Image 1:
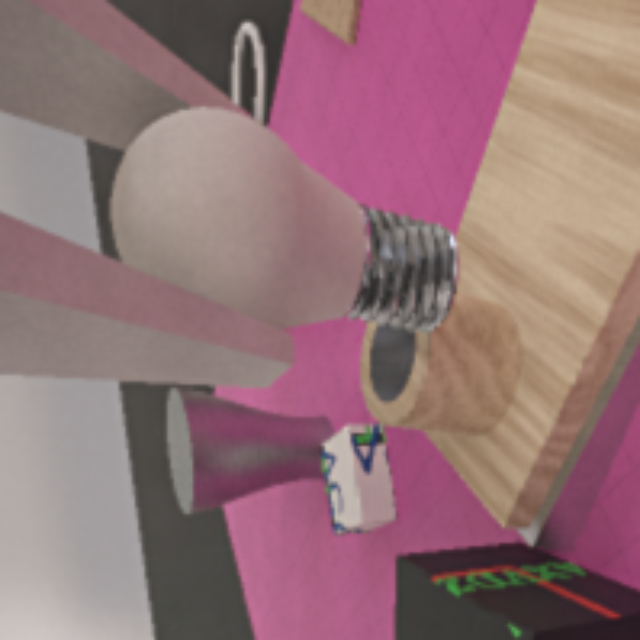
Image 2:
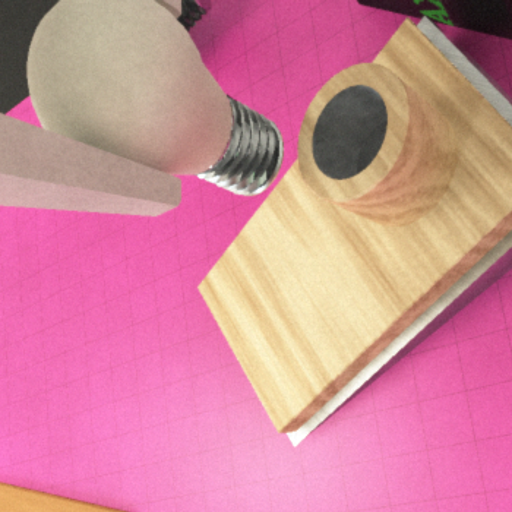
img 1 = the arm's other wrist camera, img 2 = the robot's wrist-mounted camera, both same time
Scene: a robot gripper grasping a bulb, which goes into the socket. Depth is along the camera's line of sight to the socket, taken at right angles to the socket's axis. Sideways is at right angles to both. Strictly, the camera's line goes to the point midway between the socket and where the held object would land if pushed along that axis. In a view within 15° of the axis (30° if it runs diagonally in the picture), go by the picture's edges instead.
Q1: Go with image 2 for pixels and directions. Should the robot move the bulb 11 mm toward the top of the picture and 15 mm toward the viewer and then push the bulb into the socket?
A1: Not yet. Tilt the bulb's rear end 2 degrees away from the viewer, pivoting on its leading end. Then make that move, and push it straight in.
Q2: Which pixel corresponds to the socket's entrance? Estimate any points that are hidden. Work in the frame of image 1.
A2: (391, 354)
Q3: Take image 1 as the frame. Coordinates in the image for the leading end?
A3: (435, 281)
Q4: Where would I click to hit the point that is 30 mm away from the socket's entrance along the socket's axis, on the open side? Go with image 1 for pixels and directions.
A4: (205, 319)
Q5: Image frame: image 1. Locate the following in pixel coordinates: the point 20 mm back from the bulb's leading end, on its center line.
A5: (298, 250)
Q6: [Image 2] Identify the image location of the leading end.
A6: (255, 158)
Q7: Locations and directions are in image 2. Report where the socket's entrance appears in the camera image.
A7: (348, 132)
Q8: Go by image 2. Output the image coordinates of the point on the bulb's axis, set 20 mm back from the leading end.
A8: (171, 115)
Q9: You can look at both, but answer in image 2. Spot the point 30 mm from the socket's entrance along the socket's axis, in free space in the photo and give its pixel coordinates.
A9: (215, 49)
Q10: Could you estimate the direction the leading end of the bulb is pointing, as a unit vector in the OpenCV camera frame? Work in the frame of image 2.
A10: [0.58, 0.00, 0.82]
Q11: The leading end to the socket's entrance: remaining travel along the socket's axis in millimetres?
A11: 3 mm
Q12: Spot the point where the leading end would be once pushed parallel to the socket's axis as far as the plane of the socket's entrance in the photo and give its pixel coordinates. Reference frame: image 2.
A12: (266, 164)
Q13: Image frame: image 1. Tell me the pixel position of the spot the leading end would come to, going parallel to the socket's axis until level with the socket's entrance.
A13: (452, 285)
